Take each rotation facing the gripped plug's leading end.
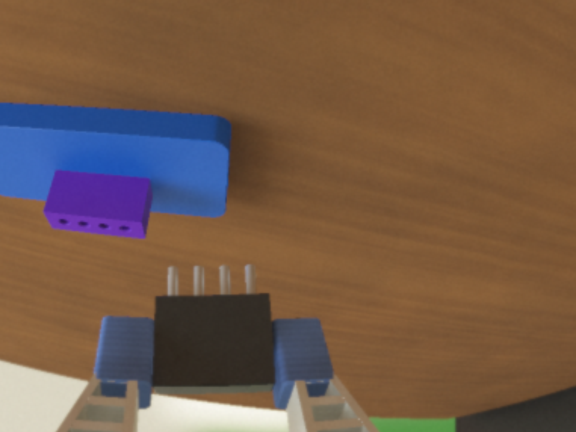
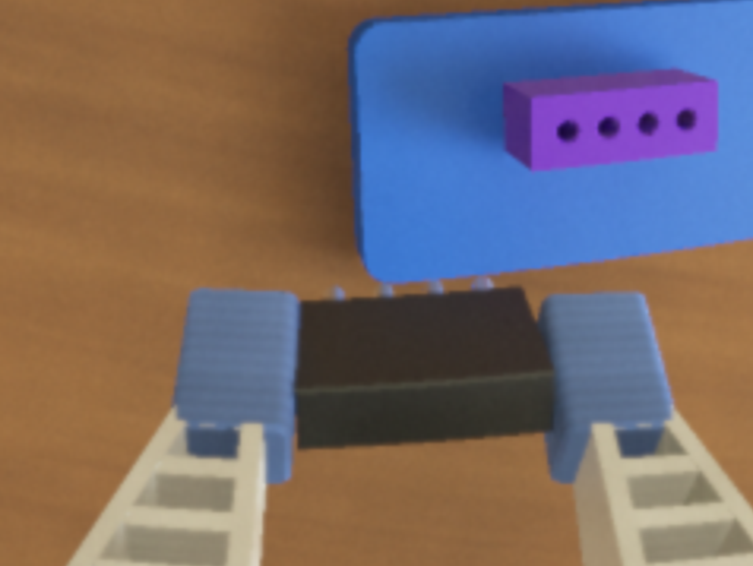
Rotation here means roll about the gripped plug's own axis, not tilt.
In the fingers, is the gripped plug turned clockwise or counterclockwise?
clockwise
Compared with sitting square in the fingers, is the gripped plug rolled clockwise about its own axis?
yes
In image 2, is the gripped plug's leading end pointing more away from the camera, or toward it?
away
